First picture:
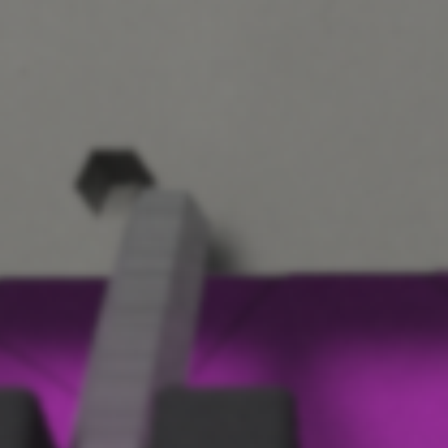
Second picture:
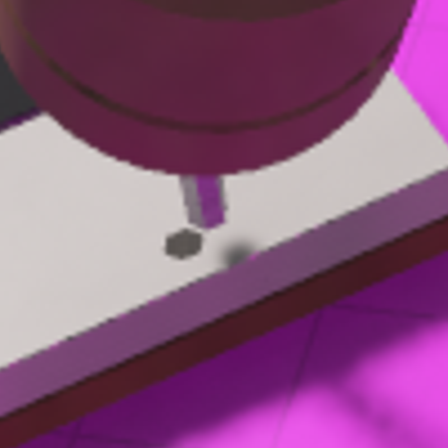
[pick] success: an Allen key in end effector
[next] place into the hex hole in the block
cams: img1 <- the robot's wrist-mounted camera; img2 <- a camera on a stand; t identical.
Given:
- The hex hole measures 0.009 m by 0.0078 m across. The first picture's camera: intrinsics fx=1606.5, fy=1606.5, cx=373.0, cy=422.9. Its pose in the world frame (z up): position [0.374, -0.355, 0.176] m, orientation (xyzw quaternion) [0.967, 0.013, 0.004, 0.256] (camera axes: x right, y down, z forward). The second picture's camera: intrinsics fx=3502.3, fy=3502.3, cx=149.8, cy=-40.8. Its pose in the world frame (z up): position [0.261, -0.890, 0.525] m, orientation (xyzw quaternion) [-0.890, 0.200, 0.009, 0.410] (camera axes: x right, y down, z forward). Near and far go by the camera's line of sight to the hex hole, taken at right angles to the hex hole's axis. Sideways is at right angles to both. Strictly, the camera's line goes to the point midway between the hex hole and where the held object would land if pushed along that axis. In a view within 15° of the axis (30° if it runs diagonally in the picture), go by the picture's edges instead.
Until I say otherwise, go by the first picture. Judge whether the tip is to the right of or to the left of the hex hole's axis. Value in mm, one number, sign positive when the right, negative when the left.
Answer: 6.0
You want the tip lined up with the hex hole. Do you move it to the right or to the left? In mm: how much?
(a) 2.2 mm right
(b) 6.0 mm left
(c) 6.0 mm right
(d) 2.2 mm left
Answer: b
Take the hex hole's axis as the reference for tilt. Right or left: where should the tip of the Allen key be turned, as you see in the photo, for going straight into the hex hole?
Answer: right
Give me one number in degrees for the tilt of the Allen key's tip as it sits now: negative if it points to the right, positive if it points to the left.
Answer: +2.3°
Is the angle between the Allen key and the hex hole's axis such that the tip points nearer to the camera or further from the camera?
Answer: nearer
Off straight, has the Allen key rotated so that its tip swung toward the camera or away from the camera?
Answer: Toward the camera
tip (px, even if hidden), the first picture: (168, 220)
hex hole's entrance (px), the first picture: (116, 185)
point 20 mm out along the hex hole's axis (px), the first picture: (85, 265)
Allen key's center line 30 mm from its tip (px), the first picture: (133, 390)
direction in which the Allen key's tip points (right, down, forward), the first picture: [-0.01, -0.58, 0.82]
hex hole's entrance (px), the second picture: (183, 244)
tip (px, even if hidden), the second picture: (208, 216)
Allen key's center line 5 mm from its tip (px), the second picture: (205, 200)
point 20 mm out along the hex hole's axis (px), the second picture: (166, 175)
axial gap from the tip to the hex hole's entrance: 6.1 mm
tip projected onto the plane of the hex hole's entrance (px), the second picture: (213, 236)
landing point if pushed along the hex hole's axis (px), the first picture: (175, 198)
